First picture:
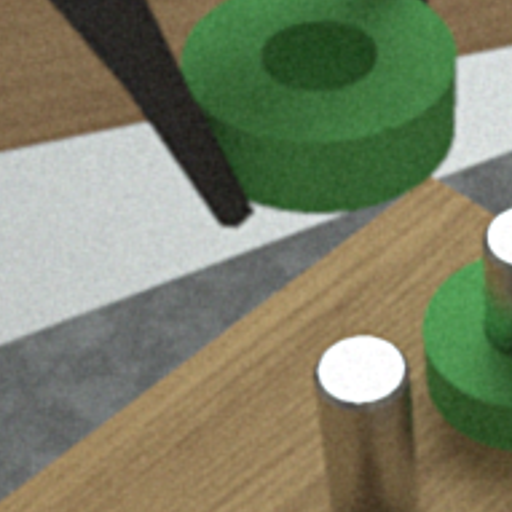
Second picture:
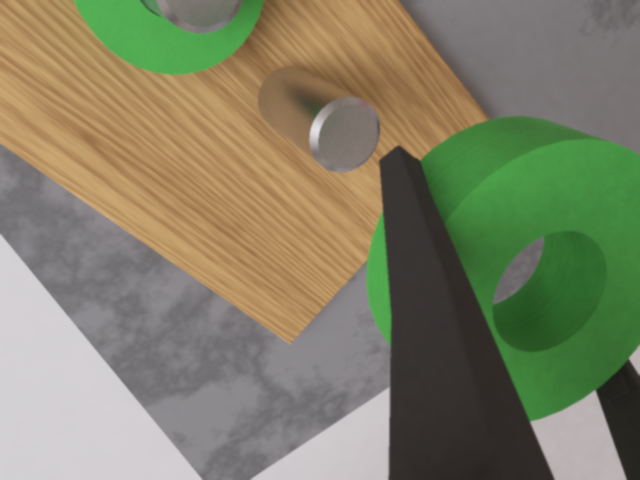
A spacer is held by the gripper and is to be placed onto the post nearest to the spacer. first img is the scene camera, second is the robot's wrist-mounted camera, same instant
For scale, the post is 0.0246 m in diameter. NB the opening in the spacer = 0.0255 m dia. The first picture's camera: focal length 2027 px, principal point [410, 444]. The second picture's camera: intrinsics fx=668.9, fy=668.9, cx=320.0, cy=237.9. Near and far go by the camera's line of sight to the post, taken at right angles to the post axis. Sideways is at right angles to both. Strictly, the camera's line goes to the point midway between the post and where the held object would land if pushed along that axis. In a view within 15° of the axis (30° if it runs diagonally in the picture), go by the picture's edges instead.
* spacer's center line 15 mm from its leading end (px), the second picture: [535, 282]
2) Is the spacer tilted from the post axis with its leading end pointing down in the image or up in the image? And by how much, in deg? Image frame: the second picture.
0 degrees
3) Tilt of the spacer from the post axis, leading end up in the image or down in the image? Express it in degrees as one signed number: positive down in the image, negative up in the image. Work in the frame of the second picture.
0
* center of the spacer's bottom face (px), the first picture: [322, 127]
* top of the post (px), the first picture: [361, 369]
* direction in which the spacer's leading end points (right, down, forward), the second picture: [-0.33, -0.37, 0.87]
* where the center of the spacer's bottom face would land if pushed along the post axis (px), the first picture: [348, 362]
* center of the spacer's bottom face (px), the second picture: [493, 253]
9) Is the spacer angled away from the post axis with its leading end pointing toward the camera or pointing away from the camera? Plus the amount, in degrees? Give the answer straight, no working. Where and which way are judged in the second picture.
away, 5 degrees
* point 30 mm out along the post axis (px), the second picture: [394, 166]
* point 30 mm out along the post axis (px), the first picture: [352, 287]
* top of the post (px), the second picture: [348, 137]
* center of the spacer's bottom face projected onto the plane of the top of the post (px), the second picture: [340, 147]
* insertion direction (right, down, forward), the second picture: [-0.39, -0.40, 0.83]
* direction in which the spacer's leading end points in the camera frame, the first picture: [0.00, 0.68, 0.73]
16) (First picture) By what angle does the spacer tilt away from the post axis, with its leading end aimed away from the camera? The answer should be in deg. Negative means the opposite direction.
-4
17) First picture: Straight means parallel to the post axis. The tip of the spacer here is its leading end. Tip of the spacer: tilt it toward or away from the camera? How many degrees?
Away, 4°
